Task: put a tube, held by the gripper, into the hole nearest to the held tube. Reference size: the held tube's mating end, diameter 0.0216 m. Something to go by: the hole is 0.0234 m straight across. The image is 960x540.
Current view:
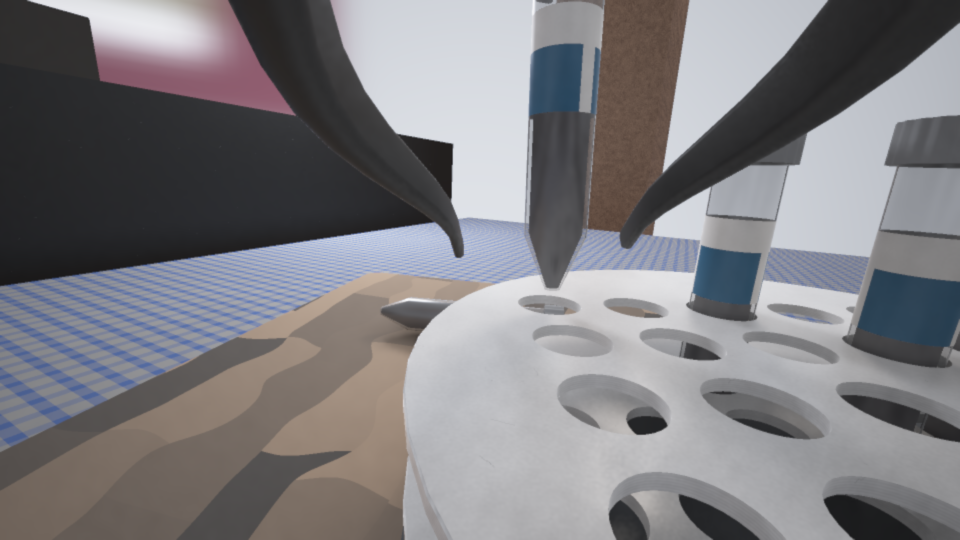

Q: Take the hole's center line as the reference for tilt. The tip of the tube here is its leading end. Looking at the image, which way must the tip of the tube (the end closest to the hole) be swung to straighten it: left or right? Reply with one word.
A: left

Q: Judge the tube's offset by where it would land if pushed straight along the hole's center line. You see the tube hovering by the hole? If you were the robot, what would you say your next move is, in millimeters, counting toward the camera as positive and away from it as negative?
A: -3.9 mm

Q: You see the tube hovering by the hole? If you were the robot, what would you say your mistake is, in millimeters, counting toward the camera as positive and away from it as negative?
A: +3.9 mm

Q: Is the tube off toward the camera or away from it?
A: toward
